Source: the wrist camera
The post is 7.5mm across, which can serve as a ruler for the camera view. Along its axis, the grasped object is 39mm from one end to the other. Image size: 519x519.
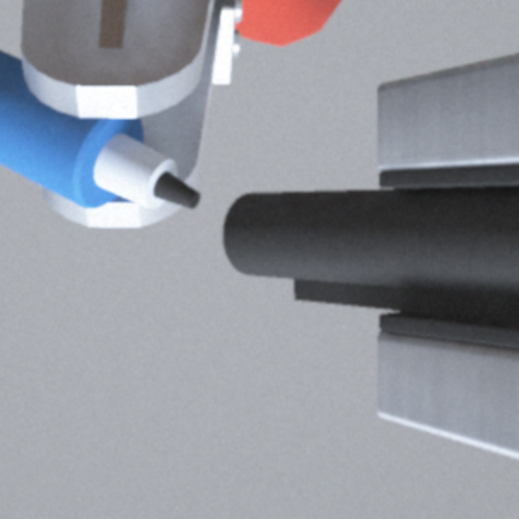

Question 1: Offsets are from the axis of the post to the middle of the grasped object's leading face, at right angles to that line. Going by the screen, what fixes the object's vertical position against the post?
Bring it higher
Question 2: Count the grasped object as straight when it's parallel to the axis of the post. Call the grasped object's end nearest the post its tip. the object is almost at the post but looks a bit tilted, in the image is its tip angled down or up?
its tip is angled down.
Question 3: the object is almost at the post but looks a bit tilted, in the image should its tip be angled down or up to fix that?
its tip should be angled up.
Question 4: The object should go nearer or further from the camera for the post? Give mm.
Nearer, 3 mm.
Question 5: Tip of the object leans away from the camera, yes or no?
Yes
